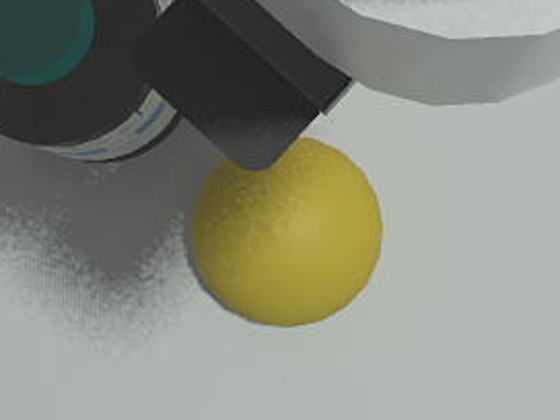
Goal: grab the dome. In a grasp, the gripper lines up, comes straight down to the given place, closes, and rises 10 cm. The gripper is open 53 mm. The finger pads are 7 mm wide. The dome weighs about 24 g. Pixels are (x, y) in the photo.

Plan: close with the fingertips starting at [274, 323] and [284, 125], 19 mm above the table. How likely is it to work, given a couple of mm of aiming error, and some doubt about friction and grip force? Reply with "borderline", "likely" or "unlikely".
unlikely
